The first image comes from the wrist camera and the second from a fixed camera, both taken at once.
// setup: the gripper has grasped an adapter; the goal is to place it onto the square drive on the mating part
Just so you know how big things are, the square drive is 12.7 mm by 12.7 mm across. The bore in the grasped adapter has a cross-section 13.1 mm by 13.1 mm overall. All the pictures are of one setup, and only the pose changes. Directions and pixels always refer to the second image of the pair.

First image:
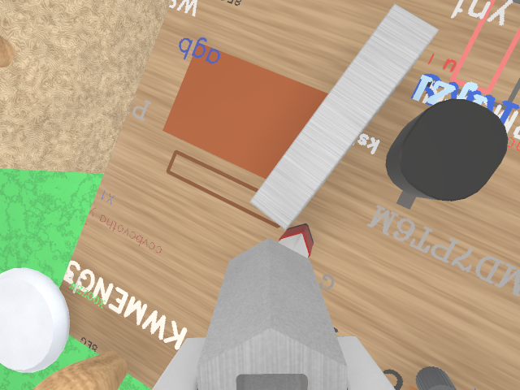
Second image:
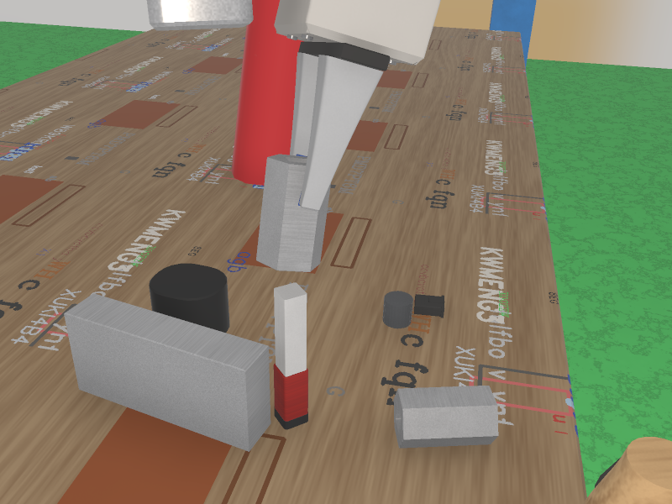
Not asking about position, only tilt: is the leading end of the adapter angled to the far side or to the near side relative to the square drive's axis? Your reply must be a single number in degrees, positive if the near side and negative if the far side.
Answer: 12
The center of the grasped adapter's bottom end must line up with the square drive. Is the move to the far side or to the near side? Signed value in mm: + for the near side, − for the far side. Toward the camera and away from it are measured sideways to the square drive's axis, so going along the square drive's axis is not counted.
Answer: -2.0
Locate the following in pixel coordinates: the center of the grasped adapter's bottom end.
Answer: (288, 262)
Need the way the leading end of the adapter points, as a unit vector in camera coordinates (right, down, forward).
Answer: [-0.13, 0.95, 0.27]

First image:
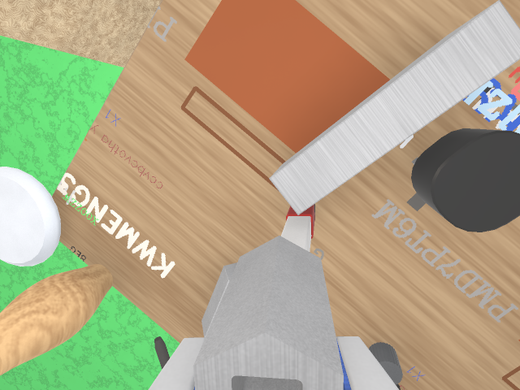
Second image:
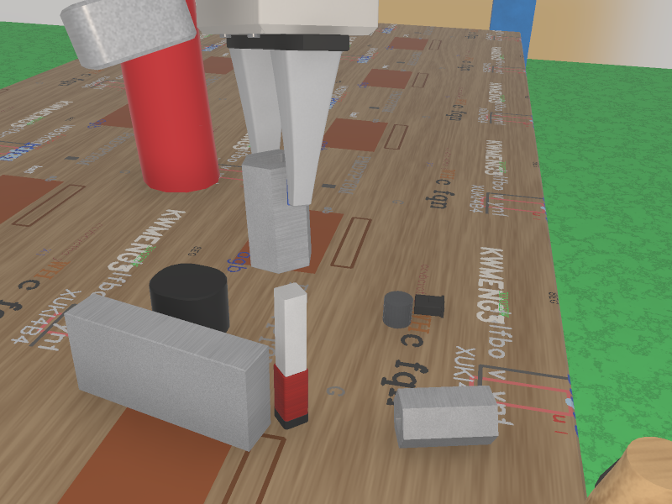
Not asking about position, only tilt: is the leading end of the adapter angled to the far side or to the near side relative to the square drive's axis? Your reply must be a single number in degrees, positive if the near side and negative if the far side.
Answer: 4
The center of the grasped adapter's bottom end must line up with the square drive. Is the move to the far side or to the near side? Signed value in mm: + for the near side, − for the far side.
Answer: -3.5
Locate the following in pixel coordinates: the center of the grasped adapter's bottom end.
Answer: (281, 259)
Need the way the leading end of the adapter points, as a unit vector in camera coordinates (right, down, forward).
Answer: [0.03, 0.91, 0.42]
